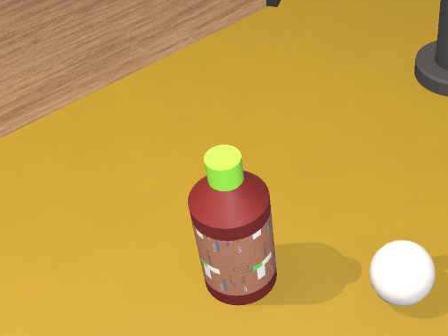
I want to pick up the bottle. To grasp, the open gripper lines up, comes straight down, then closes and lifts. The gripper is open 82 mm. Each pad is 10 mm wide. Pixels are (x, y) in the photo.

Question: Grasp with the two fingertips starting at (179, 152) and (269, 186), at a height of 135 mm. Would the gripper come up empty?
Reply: No.
